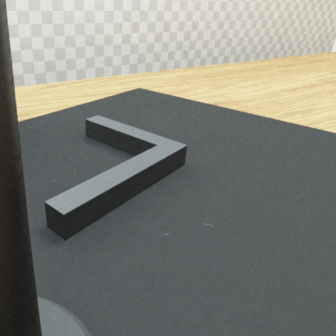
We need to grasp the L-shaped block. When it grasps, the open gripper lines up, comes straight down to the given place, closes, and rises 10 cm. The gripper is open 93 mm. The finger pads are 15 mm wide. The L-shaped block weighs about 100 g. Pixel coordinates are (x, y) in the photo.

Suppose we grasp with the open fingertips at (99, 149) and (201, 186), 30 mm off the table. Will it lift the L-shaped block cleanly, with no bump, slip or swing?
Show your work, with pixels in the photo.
Way in: clear.
Between the pads: nothing. They close 9 mm short of it.
Answer: No.
